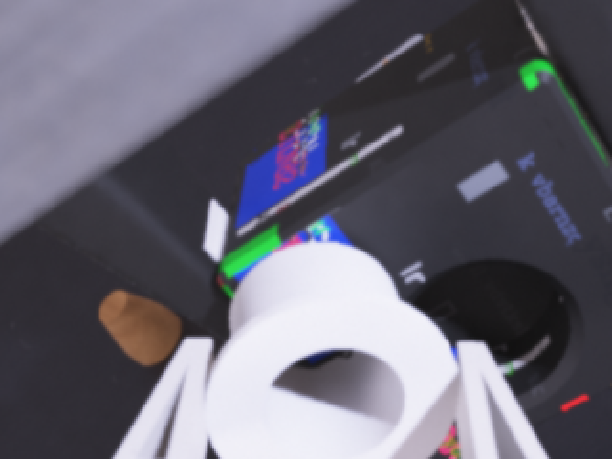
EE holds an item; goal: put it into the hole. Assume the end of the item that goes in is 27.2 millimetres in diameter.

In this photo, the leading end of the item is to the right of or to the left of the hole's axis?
left
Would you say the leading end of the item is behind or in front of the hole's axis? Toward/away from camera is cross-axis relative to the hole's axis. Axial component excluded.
in front
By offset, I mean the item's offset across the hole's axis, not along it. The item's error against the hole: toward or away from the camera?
Toward
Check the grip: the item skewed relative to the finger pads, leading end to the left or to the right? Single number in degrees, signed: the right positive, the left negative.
-8.3
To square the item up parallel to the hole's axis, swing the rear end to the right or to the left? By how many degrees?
left, 8.2 deg
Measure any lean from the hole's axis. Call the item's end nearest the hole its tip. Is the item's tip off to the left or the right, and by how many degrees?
The left, 8.2°
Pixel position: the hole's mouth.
(486, 343)
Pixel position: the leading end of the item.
(314, 316)
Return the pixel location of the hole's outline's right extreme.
(572, 337)
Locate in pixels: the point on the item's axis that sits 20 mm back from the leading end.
(331, 391)
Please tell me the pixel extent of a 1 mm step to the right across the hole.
6.0
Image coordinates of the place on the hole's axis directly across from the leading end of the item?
(488, 351)
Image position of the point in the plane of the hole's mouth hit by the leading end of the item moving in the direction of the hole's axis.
(315, 309)
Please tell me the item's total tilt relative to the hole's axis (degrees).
8.3 deg
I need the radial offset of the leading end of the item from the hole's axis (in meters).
0.029 m
